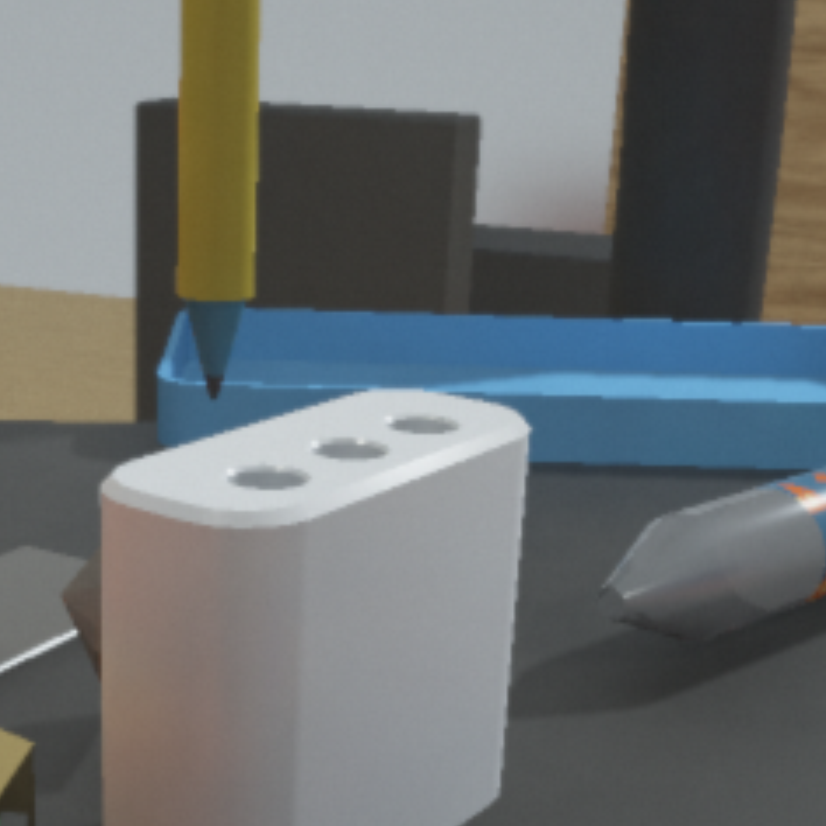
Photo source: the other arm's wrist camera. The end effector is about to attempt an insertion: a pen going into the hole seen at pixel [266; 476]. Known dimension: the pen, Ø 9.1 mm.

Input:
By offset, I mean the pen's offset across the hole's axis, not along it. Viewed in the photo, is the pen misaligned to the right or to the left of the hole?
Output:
Left
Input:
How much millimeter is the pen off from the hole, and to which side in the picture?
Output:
6.8 mm to the left
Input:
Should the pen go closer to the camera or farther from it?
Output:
Farther
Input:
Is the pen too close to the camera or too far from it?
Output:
Too close
